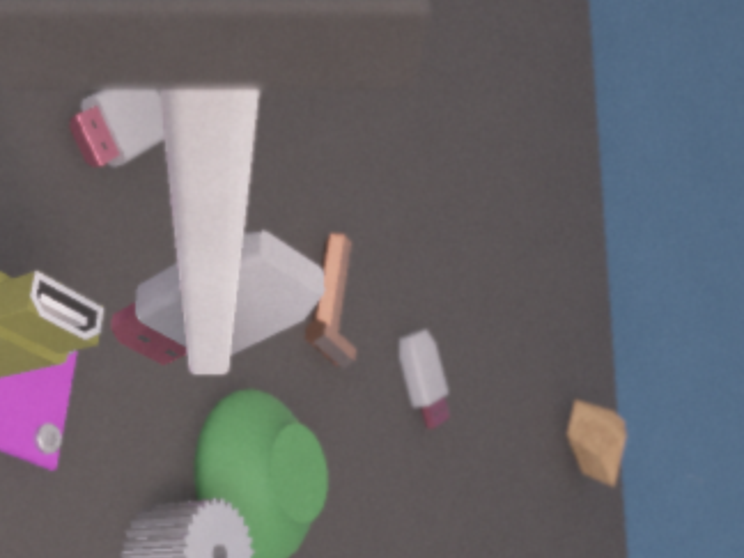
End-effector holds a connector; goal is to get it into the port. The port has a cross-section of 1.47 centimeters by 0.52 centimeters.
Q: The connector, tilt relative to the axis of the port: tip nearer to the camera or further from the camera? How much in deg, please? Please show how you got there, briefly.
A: If it were straight, the connector would be seen about 48° from end-on
It's seen about 48° from end-on
Its rear end leans 48 - 48 = 0°
Answer: 0 deg
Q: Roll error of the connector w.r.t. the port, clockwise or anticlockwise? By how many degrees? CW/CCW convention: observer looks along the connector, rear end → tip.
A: clockwise, 4 deg
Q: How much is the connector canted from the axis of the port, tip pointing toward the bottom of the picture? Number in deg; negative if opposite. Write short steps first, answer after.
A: Tip at [141, 343]
30 mm back along its center line: [272, 274]
If it were straight, that would be at [286, 310]
The difference has a component of 38.4 px toward the top of the picture
At about 6.6 px/mm, that's 38.4 / 6.6 = 5.8 mm
Its rear end leans asin(5.8 / 30) = 11° that way, so its tip points toward the bottom of the picture
Answer: 11
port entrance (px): [67, 309]
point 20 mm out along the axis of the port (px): [149, 286]
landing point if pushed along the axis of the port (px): [79, 357]
